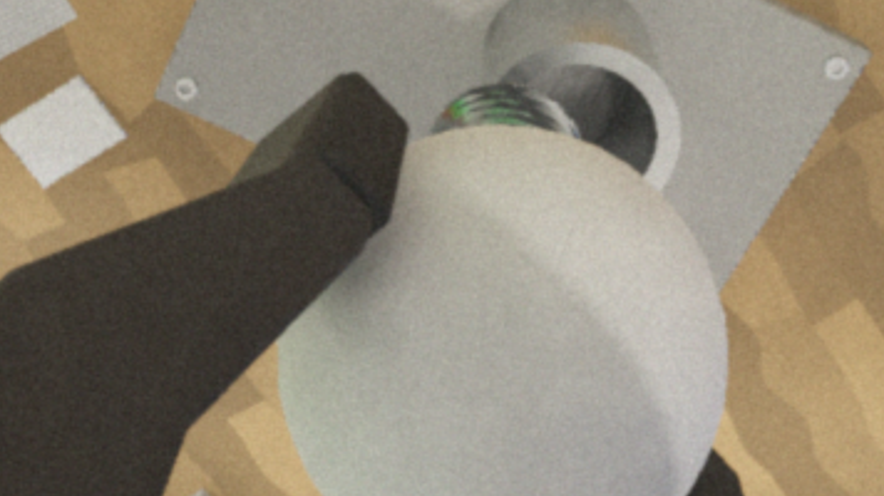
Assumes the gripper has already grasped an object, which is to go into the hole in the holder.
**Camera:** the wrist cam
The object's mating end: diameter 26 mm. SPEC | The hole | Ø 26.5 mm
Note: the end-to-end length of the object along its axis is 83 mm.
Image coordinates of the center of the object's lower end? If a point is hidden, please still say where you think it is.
[503, 153]
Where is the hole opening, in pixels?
[578, 138]
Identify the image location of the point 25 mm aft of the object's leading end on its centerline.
[502, 223]
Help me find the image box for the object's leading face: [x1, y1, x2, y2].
[430, 85, 576, 219]
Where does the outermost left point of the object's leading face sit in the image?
[430, 158]
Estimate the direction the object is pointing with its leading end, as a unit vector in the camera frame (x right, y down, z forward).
[0.05, -0.30, 0.95]
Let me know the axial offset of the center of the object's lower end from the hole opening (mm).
10.0
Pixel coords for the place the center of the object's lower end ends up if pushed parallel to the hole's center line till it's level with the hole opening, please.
[502, 129]
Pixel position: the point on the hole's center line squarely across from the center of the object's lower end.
[582, 162]
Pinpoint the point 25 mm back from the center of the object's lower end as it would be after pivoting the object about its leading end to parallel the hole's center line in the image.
[503, 225]
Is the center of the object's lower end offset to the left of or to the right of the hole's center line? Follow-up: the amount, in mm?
12.6 mm left
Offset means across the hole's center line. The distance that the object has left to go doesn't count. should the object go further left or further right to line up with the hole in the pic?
further right
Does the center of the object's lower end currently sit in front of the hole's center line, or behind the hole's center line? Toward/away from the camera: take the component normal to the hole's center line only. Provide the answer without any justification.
in front
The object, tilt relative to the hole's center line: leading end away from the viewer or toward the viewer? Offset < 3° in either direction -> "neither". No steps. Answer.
neither
